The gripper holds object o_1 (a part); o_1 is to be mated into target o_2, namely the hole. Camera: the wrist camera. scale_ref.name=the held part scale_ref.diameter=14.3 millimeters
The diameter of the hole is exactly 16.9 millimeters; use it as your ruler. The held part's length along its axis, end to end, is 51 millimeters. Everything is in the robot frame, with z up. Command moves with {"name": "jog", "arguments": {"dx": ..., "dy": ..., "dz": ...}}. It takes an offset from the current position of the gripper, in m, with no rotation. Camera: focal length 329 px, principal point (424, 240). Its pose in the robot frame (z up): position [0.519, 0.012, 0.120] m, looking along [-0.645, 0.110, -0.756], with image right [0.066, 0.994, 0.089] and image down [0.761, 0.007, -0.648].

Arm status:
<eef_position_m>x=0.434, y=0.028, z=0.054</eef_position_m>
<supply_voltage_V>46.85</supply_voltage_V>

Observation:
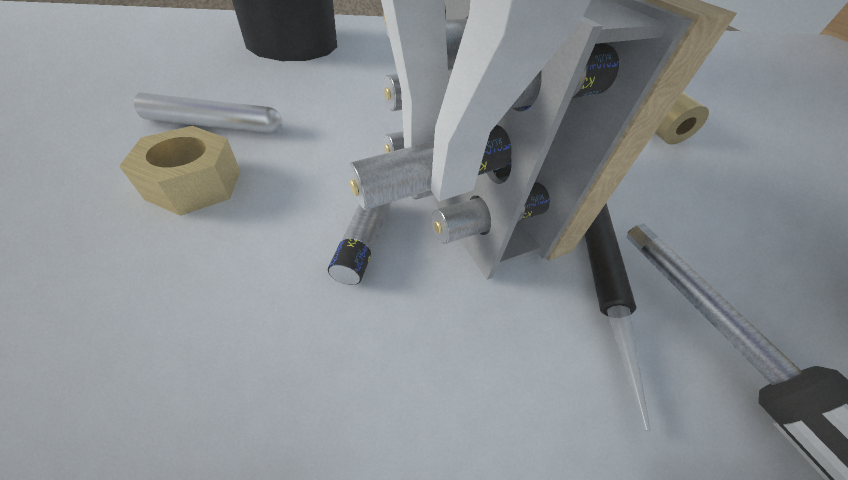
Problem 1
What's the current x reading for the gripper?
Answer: 0.434
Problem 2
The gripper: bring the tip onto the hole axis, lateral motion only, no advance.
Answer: {"name": "jog", "arguments": {"dx": 0.000, "dy": 0.000, "dz": -0.006}}
